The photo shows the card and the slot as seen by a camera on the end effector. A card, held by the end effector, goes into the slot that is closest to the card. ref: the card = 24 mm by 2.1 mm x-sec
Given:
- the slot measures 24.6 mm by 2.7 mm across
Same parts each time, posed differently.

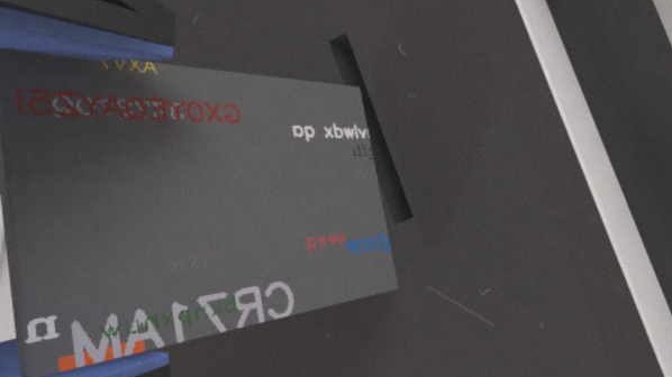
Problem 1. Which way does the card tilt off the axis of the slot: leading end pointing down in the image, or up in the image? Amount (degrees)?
Up, 2°
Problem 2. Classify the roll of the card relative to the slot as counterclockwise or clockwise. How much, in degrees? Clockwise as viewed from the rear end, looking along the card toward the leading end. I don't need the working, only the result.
Clockwise, 7°
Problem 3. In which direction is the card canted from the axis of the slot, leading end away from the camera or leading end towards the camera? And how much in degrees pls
Towards, 20°
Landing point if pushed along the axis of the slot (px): (387, 187)
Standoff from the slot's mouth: 3 mm

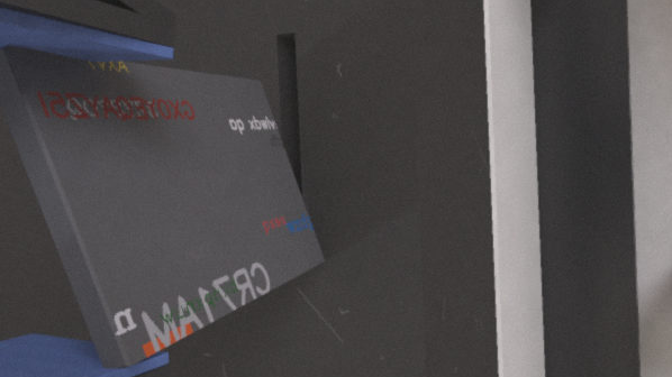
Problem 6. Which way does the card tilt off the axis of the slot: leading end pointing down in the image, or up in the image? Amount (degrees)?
Up, 3°
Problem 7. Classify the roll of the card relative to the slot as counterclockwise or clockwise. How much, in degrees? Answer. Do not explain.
Counterclockwise, 15°
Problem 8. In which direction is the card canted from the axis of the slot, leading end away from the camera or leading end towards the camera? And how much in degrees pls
Away, 9°
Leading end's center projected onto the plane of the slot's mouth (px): (294, 174)
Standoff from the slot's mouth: 2 mm

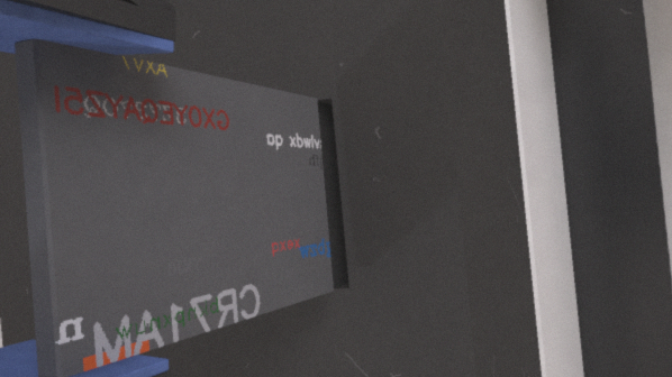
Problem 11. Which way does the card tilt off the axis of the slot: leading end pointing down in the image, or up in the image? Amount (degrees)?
Down, 1°
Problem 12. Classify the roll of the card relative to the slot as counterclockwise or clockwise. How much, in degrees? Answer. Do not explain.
0°
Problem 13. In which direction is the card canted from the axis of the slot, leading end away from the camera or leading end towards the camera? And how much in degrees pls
0°
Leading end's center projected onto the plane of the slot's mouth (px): (331, 194)
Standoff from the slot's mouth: 3 mm

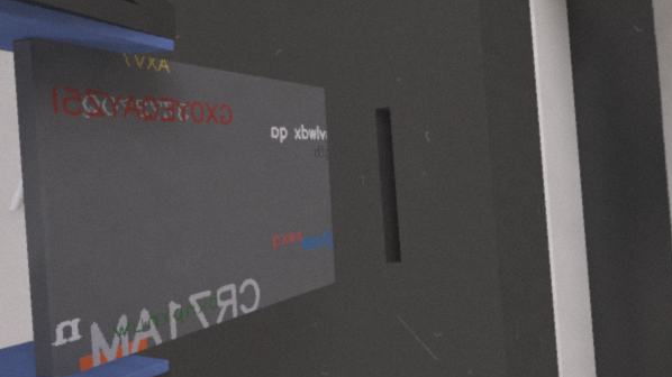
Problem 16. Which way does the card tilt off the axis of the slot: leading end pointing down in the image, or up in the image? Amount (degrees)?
Up, 2°
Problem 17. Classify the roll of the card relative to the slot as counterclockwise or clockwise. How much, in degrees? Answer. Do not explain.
Clockwise, 2°
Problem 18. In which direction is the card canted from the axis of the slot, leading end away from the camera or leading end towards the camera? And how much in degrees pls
0°
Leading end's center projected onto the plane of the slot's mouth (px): (401, 183)
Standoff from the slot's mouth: 19 mm

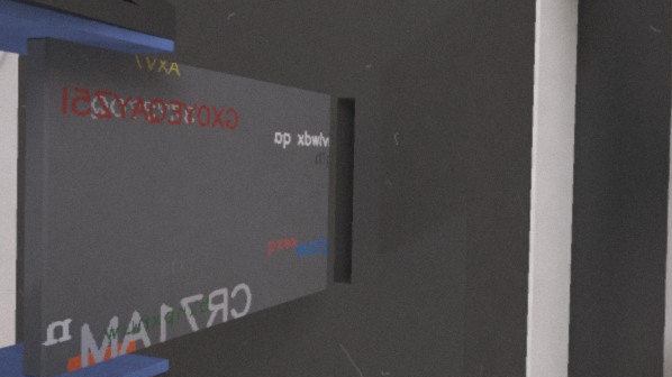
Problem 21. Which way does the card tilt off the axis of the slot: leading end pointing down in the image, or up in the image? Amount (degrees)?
0°
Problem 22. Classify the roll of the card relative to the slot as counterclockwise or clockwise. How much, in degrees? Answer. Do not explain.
0°
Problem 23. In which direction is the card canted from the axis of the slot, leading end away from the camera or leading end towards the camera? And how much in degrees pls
0°
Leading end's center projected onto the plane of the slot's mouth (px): (344, 190)
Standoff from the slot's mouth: 5 mm

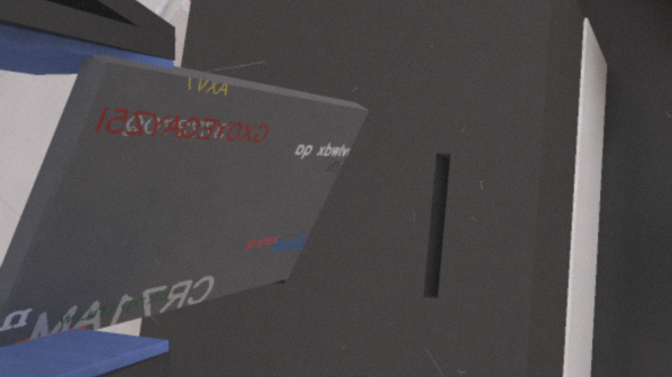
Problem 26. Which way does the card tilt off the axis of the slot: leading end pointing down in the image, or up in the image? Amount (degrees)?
Up, 9°
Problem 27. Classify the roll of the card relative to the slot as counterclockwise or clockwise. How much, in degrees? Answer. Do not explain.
Clockwise, 27°
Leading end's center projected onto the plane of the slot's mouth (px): (423, 211)
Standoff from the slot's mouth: 28 mm

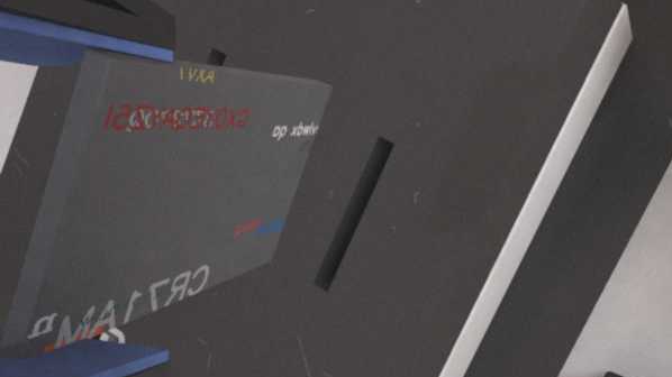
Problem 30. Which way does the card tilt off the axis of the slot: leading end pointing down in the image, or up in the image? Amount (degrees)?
Up, 3°
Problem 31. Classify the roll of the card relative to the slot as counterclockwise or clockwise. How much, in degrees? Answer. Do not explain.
Counterclockwise, 4°
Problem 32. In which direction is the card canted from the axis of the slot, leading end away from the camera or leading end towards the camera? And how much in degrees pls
Away, 4°
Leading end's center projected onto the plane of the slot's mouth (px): (342, 169)
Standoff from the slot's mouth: 11 mm

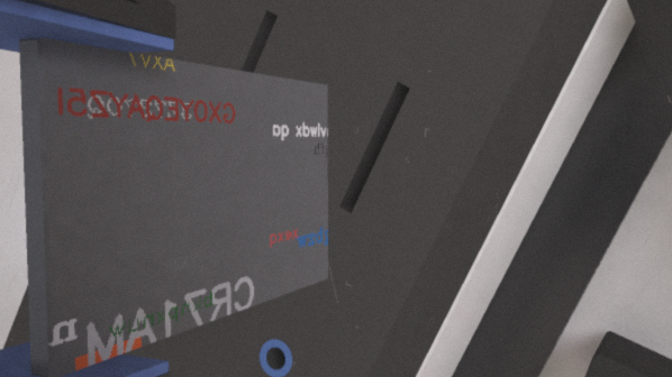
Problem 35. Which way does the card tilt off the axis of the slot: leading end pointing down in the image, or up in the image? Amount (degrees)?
Up, 2°
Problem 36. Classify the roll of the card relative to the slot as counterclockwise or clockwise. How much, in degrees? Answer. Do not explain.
Counterclockwise, 26°
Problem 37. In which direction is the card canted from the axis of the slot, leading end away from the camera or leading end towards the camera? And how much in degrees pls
0°
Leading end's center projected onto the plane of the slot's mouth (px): (420, 179)
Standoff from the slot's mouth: 27 mm
